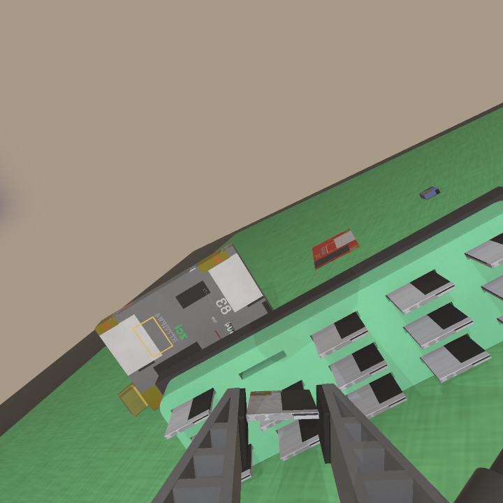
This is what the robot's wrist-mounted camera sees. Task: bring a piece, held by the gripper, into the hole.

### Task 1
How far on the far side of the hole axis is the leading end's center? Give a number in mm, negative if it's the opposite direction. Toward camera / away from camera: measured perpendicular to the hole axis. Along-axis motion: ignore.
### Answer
-5
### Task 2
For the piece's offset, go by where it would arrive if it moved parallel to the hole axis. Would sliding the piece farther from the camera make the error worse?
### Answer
No
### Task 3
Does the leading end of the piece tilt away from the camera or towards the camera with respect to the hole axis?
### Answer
Away
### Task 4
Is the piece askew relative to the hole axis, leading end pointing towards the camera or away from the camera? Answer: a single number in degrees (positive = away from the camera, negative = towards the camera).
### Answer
19
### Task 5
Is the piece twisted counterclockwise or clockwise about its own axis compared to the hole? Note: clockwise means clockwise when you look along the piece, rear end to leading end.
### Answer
Clockwise
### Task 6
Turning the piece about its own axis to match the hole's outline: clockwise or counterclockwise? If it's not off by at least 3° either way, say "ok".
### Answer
Counterclockwise
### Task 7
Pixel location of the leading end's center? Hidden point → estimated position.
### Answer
[280, 392]
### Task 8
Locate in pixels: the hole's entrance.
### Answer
[262, 365]
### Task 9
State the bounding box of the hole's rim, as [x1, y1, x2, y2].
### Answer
[238, 350, 287, 380]
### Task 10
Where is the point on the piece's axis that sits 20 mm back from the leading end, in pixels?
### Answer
[281, 406]
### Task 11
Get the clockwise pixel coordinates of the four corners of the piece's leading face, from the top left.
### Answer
[250, 391], [309, 389], [309, 394], [251, 396]
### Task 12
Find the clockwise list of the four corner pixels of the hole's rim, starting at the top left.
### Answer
[238, 374], [283, 350], [287, 356], [242, 380]
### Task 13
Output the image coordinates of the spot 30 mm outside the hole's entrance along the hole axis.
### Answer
[263, 401]
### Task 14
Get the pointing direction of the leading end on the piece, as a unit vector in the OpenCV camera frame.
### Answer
[0.05, 0.12, 0.99]
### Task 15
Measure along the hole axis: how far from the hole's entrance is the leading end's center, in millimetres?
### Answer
32 mm
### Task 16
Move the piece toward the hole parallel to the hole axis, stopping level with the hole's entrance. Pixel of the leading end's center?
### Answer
[275, 355]
